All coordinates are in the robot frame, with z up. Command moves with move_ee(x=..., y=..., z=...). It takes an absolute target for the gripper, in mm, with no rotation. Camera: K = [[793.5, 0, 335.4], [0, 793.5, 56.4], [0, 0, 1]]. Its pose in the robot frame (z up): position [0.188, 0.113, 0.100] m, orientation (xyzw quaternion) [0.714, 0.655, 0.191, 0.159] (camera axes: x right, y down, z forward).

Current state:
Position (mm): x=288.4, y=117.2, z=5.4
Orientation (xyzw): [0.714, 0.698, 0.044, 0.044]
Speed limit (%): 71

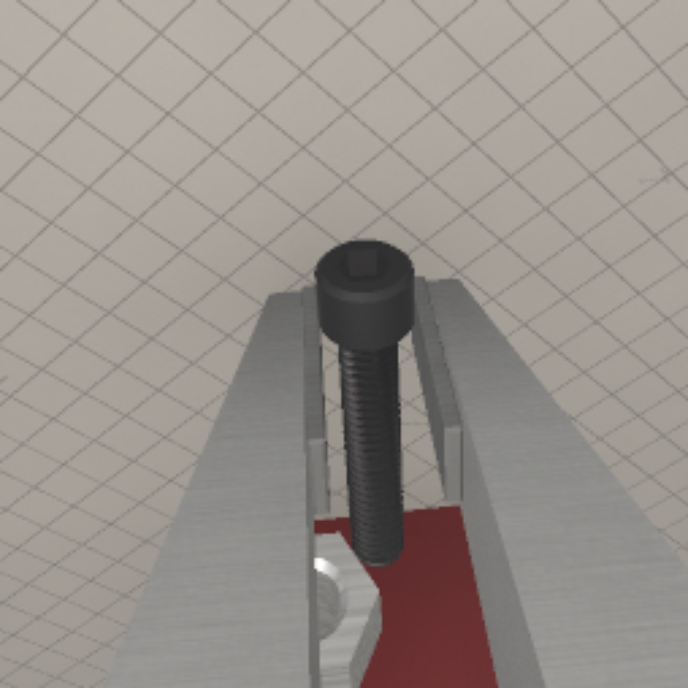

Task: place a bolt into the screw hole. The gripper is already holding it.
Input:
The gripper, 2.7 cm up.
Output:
move_ee(x=288.4, y=117.2, z=32.4)
